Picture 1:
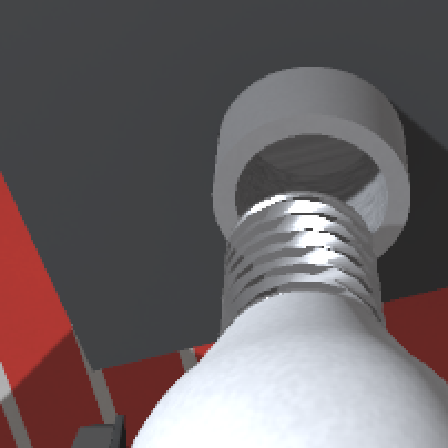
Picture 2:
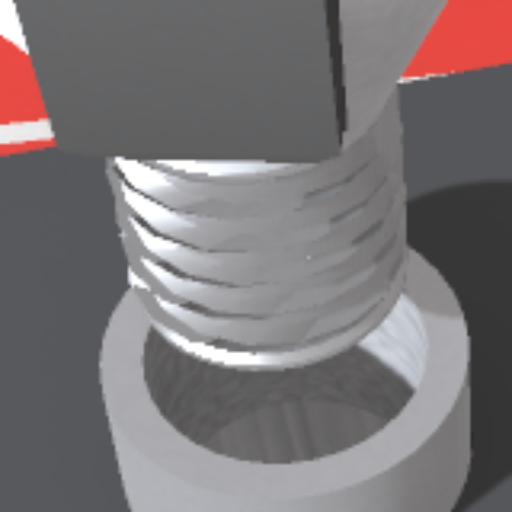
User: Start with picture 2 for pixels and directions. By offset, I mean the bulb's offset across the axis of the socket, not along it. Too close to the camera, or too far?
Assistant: Too close.
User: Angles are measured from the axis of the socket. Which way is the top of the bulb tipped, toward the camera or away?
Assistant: away
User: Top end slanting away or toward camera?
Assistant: away
